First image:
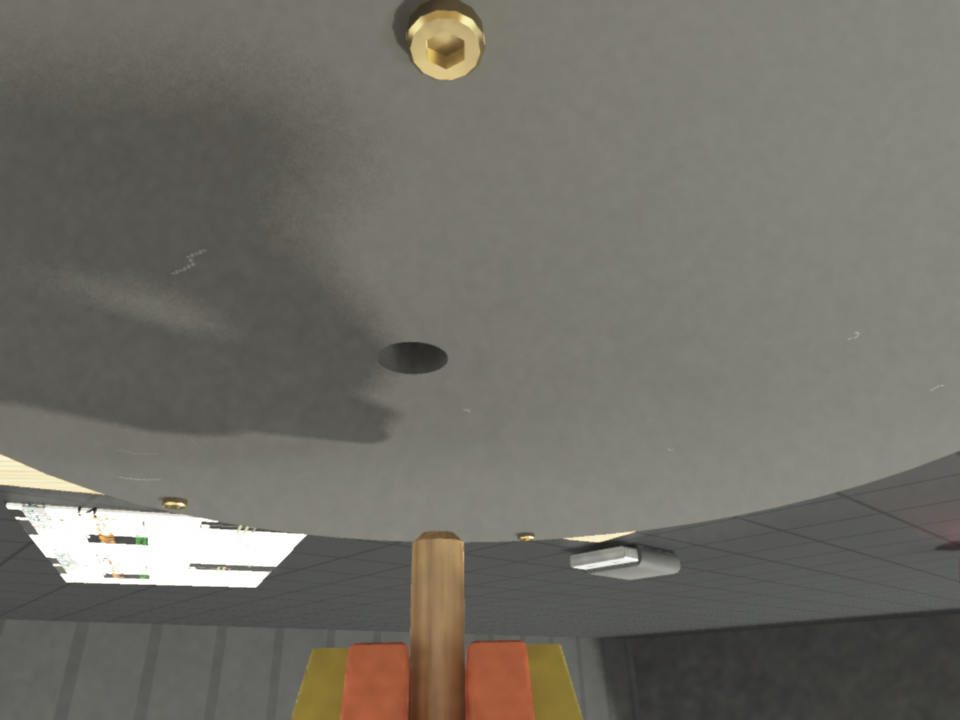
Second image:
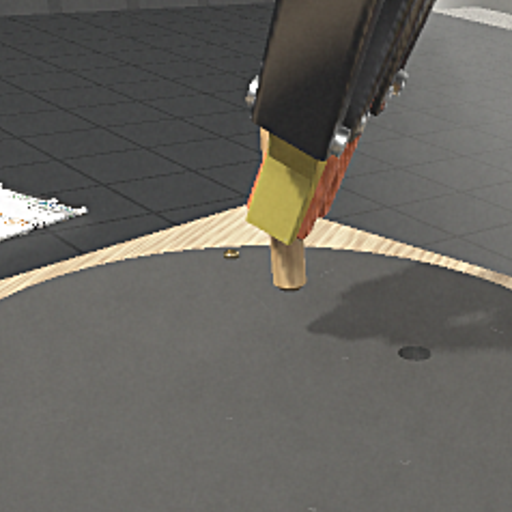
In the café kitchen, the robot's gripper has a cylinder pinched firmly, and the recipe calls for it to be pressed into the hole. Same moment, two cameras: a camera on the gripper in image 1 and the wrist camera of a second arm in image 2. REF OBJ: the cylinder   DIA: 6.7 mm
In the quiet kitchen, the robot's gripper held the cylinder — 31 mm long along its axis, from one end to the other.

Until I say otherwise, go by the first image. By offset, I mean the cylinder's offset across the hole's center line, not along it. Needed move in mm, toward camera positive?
26.0 mm

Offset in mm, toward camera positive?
-26.0 mm

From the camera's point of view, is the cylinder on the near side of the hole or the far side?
The far side.

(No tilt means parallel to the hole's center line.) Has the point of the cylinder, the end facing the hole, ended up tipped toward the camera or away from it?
Toward the camera

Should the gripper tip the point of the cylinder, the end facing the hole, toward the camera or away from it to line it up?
Away from it

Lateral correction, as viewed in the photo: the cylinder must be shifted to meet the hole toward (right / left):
Left
